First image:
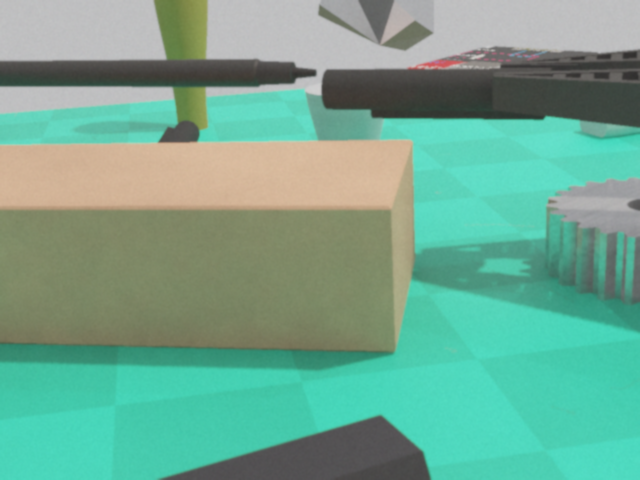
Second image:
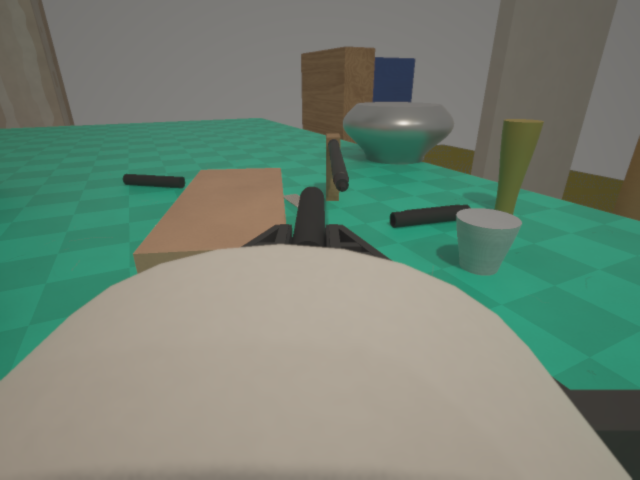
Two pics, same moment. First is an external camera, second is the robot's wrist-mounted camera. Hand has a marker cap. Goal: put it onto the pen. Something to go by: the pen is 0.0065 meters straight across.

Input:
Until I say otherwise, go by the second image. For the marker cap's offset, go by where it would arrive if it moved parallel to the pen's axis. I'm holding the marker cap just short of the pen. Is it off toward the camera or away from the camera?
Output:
It's off away from the camera.

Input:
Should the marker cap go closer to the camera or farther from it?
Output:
Closer

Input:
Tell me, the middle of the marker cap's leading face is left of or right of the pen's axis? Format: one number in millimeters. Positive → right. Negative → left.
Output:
-13

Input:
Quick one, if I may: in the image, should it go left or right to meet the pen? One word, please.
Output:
right

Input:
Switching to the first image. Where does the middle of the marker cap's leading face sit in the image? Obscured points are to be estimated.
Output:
(326, 89)

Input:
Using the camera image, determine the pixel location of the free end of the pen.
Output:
(315, 72)

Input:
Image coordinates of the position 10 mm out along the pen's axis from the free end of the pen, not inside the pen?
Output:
(352, 72)

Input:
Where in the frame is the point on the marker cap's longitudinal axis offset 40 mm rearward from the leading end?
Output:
(487, 89)

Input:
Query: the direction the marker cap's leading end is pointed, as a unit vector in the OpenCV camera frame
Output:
[-0.96, -0.04, 0.28]

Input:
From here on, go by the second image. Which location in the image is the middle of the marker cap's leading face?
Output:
(312, 198)

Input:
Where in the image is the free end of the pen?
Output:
(343, 189)

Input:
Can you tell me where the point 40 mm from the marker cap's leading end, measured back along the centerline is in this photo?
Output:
(309, 236)

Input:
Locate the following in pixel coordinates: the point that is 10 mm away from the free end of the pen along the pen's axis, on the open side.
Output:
(344, 196)

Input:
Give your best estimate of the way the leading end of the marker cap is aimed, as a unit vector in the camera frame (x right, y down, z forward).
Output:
[0.00, -0.40, 0.91]

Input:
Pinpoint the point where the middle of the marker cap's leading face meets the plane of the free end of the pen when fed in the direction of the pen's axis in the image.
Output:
(312, 193)

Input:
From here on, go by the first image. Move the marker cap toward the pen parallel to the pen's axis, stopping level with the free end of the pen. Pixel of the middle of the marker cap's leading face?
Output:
(301, 89)

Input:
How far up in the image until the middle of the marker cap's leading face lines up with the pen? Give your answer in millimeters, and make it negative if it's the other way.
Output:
4

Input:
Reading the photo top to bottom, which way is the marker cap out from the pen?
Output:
Toward the bottom
